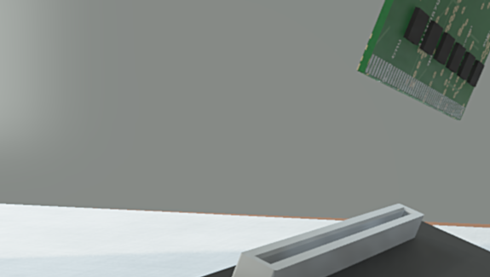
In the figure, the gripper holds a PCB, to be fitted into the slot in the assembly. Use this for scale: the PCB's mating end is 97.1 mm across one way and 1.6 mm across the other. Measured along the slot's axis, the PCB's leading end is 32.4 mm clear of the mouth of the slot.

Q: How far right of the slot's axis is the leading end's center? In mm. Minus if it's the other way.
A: 3.5
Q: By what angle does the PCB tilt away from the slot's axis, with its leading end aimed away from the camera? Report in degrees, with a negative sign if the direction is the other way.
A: -6
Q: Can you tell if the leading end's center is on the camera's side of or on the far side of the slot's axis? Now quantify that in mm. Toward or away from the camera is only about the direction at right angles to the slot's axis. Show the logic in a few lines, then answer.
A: Leading end at [418, 100], slot at [350, 229]
Gap along the axis ≈ 32.4 mm
Pushed straight in, it lands at [368, 224]
Its miss has a component of 11.5 px away from the camera
Scale that way ≈ 0.96 px/mm
Offset = 11.5 / 0.96 = 12.0 mm
So: 12.0 mm to the far side
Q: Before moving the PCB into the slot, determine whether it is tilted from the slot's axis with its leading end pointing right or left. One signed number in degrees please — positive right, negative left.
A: -1
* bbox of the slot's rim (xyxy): [262, 208, 411, 260]
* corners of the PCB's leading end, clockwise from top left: [360, 72], [367, 75], [458, 120], [453, 118]
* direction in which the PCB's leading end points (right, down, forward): [-0.35, 0.92, 0.16]
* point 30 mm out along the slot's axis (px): [398, 109]
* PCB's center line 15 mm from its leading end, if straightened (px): [442, 40]
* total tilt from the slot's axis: 7 deg
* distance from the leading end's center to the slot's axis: 12.5 mm
